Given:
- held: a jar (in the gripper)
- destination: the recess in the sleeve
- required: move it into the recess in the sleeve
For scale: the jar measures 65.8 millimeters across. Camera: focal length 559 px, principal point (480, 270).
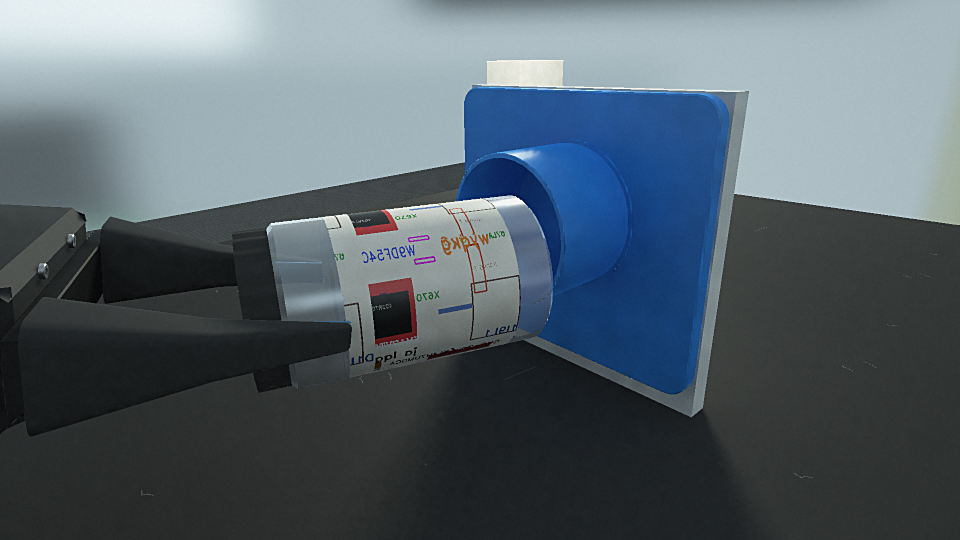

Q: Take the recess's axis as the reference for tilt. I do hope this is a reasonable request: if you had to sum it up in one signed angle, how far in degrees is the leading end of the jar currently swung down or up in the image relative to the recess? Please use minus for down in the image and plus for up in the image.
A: -7.9°
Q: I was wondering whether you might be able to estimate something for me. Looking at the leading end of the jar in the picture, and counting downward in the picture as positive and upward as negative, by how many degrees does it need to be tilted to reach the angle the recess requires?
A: -7.9°
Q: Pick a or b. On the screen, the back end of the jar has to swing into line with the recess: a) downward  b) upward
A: a
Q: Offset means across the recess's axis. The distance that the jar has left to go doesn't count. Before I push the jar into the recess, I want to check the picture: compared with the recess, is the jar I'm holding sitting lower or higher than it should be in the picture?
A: lower
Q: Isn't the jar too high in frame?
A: No
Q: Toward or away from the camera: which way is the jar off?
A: Toward the camera
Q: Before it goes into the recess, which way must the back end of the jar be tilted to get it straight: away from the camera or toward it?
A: The back end must be tilted 18.5° toward the camera.
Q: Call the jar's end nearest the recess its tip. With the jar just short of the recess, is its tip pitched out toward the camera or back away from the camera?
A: Out toward the camera
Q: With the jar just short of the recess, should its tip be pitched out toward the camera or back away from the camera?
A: Back away from the camera
